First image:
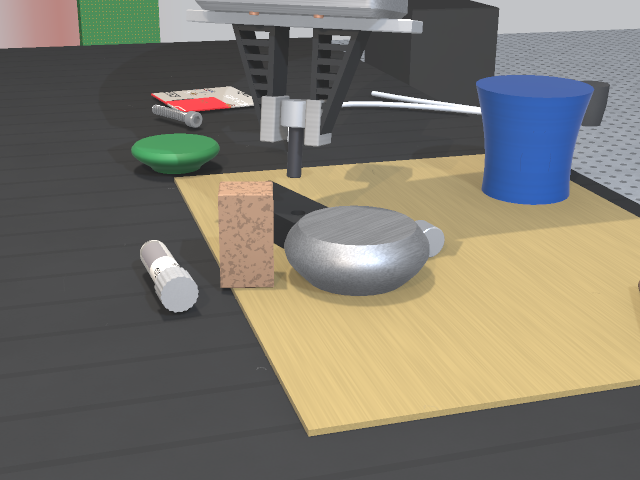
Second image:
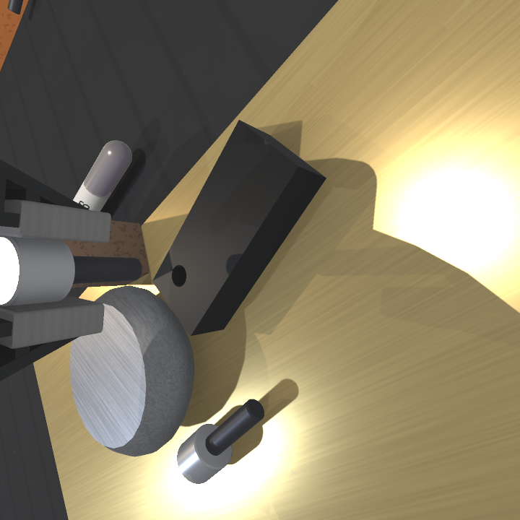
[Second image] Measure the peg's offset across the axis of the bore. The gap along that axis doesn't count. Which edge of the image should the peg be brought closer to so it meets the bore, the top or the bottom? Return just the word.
bottom
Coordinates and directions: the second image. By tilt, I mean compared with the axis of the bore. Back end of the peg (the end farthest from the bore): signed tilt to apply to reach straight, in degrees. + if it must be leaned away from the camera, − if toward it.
9°
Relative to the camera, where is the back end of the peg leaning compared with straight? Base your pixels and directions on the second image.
Toward the camera
